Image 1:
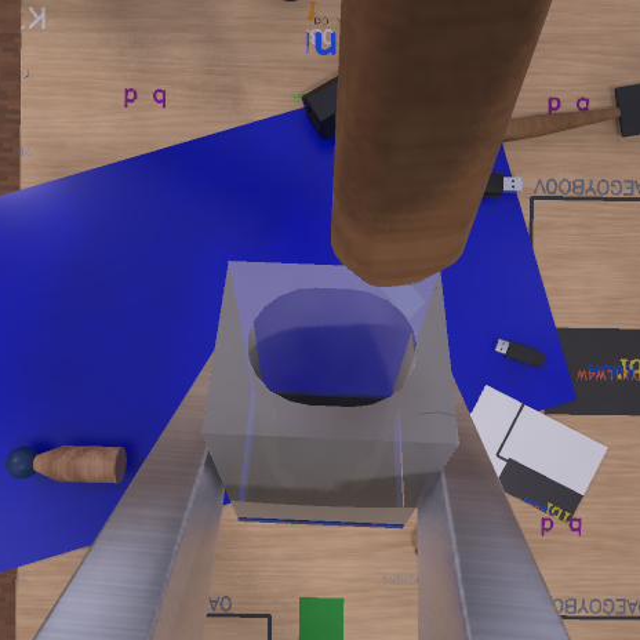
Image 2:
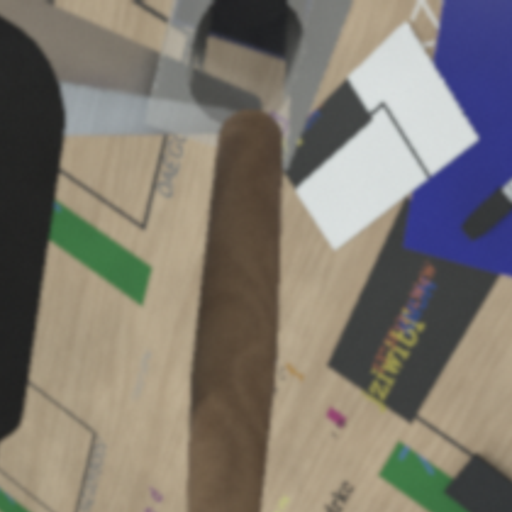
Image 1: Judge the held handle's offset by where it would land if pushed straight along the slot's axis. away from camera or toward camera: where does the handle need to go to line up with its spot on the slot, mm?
toward camera, 4 mm
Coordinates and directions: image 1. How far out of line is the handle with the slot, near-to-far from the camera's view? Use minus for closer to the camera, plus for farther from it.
+4 mm
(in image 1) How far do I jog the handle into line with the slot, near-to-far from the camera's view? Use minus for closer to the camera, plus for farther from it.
-4 mm
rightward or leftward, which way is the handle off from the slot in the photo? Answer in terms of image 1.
rightward
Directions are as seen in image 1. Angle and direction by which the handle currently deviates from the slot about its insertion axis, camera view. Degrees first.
10° counterclockwise
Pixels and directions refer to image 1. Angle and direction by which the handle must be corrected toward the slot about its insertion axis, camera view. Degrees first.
10° clockwise
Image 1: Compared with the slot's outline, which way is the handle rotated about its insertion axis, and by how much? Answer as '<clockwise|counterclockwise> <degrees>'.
counterclockwise 10
